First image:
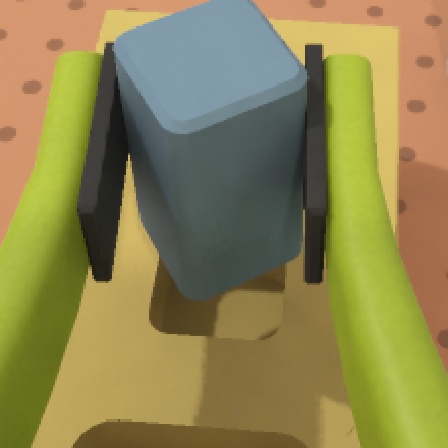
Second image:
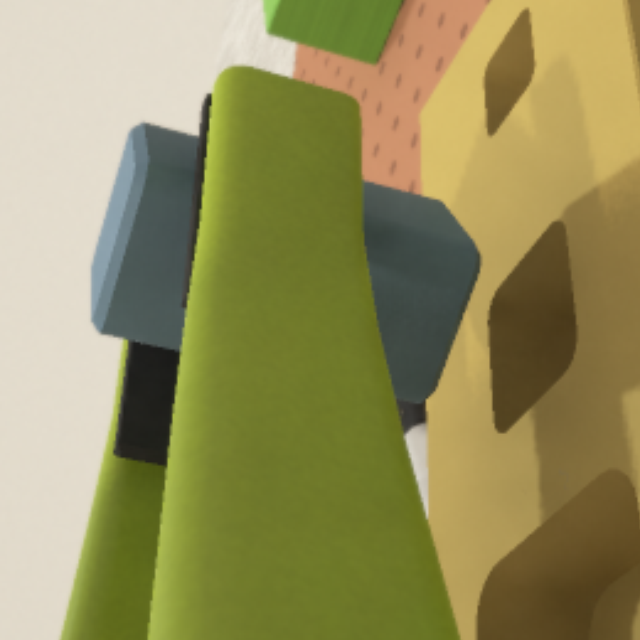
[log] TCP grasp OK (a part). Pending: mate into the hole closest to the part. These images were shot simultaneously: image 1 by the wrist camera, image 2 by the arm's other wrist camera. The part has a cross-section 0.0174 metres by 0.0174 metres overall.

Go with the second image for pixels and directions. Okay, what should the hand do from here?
Twist the part 34° clockwise, as seen from its tail end. Then push it straight in.
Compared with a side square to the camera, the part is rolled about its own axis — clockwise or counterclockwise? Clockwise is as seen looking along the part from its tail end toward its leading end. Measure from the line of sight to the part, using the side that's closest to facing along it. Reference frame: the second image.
Clockwise
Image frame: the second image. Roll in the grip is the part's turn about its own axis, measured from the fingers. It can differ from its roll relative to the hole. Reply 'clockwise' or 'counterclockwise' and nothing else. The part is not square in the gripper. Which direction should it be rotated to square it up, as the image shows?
clockwise
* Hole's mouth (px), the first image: (220,279)
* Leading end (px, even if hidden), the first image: (220,234)
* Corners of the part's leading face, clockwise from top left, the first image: (143,216), (245,172), (300,253), (193,303)
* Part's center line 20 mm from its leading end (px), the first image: (214,136)
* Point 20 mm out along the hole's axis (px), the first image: (214,191)
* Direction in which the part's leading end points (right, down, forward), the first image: [-0.01, 0.68, 0.73]
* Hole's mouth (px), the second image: (529,327)
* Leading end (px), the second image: (437,300)
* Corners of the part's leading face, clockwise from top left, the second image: (443,207), (484,259), (431,402), (396,337)
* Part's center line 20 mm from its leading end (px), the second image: (250,255)
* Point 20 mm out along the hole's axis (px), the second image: (349,283)
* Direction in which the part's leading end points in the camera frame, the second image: [0.94, 0.24, 0.25]
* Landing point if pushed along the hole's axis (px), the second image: (531,323)
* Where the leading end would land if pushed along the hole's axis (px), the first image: (223,279)
